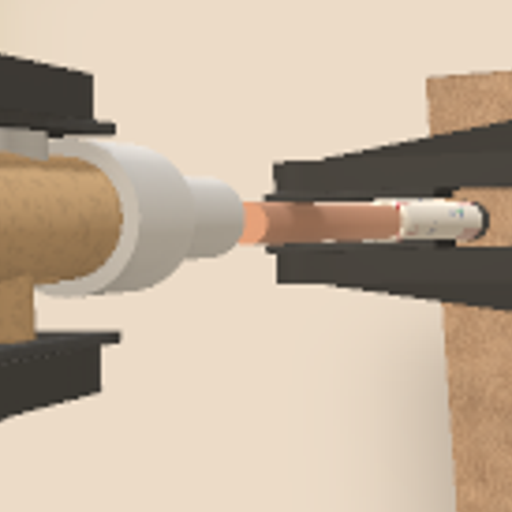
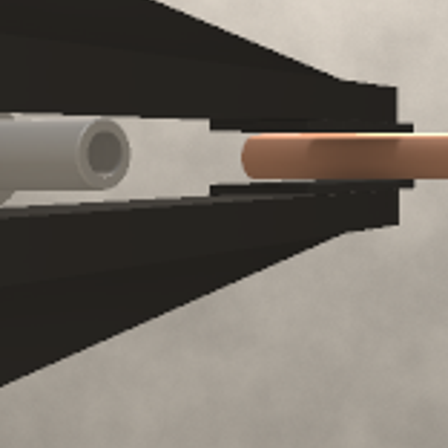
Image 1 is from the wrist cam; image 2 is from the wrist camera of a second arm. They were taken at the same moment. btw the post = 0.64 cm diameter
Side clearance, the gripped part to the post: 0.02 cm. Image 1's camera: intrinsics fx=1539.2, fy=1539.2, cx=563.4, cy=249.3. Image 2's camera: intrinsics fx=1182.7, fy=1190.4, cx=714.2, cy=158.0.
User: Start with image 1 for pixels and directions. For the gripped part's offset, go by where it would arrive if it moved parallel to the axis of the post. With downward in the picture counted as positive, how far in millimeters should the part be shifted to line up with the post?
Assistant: +0.8 mm
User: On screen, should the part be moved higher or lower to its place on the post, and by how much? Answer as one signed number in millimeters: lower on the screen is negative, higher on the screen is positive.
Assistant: -0.8 mm
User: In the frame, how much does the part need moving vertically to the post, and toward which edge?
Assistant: 0.8 mm, toward the bottom edge
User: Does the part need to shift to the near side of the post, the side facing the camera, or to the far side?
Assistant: far
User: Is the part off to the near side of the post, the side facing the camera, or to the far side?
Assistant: near
